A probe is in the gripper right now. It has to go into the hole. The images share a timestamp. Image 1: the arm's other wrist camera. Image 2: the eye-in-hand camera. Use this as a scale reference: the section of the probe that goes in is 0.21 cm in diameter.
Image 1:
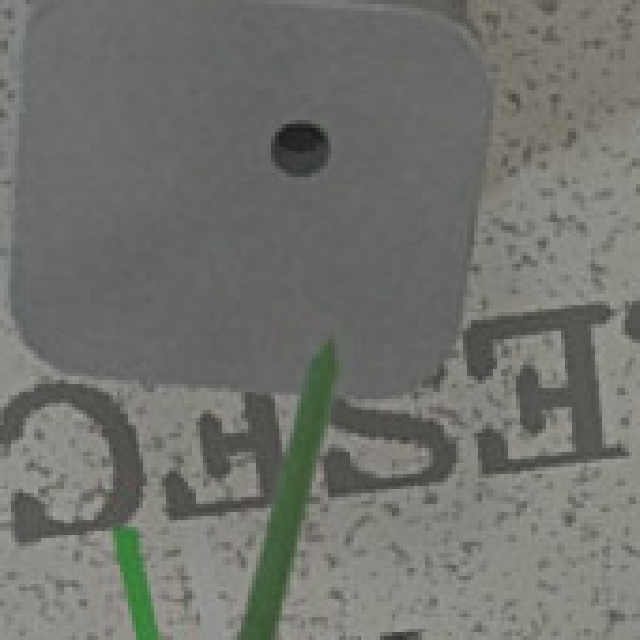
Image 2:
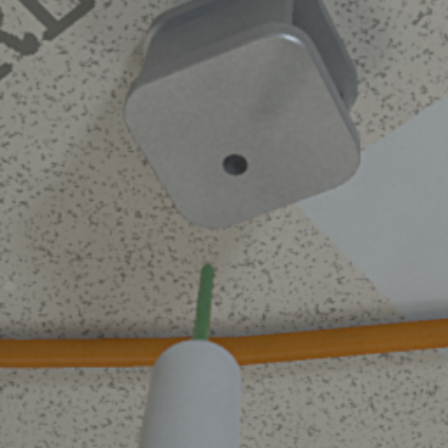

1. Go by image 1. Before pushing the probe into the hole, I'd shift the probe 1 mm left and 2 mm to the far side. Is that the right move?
No. That move goes the wrong way. Tilt the probe's rear end 11° right and 11° to the near side, pivoting on its tip. Shift the probe 1 mm left and 2 mm to the near side. Then guide it straight in.
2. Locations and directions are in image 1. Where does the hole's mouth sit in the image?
(300, 149)
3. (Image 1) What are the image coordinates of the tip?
(331, 339)
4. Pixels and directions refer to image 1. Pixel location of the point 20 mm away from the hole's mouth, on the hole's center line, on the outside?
(307, 266)
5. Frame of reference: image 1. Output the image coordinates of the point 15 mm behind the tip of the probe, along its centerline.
(292, 495)
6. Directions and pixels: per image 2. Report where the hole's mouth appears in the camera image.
(235, 164)
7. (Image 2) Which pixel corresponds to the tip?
(208, 262)
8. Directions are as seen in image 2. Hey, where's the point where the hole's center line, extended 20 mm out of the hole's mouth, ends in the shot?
(225, 234)
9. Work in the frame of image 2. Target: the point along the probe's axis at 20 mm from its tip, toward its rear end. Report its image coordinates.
(202, 322)
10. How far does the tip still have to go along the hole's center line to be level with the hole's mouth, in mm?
28 mm
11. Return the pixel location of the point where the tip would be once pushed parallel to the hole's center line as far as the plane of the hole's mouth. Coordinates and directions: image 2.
(224, 162)
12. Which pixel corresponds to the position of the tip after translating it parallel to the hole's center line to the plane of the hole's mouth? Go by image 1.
(318, 167)
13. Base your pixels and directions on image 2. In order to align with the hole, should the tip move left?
No
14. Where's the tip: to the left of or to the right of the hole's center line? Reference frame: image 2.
Left
